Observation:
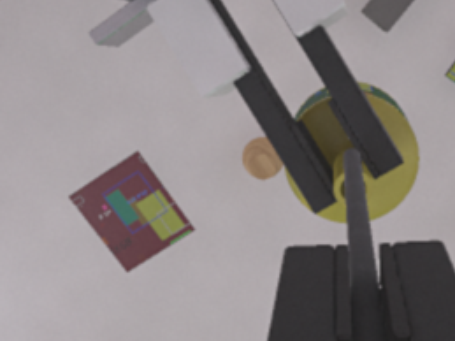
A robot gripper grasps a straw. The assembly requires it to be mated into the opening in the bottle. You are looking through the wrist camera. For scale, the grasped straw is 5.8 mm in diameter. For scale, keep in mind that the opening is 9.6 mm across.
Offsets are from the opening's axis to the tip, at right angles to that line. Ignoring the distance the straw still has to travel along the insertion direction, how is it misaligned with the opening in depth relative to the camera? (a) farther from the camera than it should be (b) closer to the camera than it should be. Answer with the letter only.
b
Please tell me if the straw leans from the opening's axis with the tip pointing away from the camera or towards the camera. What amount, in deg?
0 degrees
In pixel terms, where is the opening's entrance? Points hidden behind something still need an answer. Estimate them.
(353, 189)
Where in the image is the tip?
(351, 156)
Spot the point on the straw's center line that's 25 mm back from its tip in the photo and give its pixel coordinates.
(353, 177)
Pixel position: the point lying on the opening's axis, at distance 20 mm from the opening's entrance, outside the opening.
(355, 208)
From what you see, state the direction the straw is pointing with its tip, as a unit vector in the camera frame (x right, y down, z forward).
[0.09, -0.31, 0.95]
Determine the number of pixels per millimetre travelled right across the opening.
2.9
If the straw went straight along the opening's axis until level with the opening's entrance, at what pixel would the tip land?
(351, 155)
